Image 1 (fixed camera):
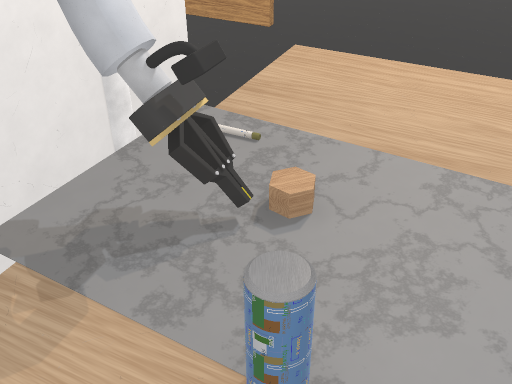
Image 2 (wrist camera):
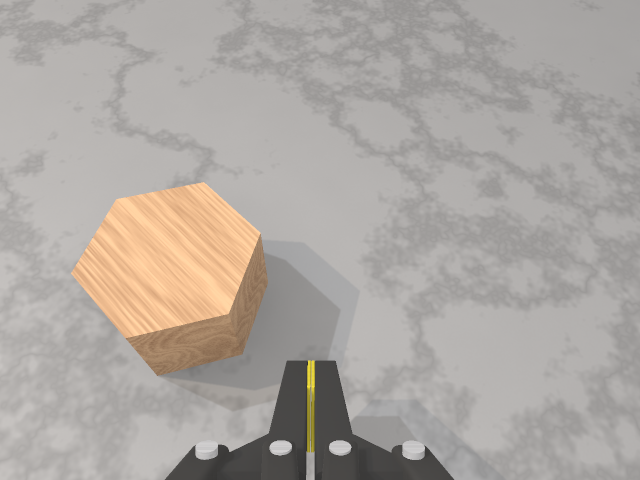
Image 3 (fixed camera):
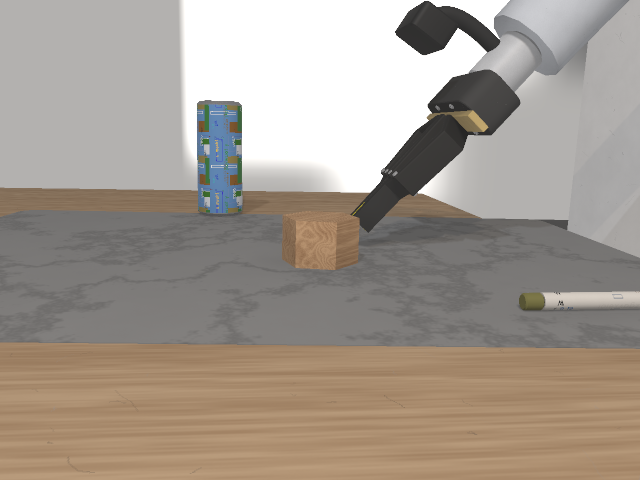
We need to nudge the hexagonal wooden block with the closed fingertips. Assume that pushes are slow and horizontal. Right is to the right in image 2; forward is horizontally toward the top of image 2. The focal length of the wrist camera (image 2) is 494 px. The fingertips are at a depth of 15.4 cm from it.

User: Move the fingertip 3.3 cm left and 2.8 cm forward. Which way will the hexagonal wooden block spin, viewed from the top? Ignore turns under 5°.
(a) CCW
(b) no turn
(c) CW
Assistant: b

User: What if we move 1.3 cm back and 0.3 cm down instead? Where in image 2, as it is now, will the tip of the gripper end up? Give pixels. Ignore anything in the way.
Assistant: (310, 436)

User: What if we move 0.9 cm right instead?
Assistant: (339, 390)

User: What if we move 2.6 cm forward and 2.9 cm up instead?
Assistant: (312, 272)

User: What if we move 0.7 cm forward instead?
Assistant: (311, 367)

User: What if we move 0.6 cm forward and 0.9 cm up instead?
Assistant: (311, 362)
